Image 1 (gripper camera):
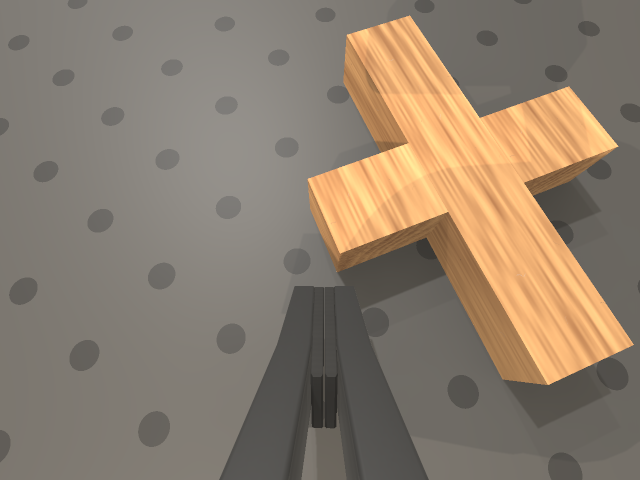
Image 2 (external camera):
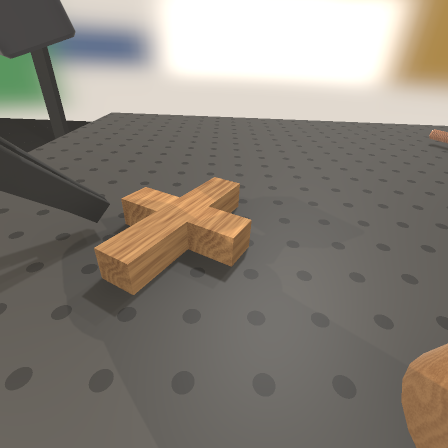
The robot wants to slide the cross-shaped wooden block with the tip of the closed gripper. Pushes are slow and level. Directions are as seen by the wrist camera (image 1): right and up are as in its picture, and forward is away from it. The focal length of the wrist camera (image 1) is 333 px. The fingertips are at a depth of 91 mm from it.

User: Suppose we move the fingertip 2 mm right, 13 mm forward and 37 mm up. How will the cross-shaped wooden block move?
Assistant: It slides, and turns clockwise by about 25° (seen from above).
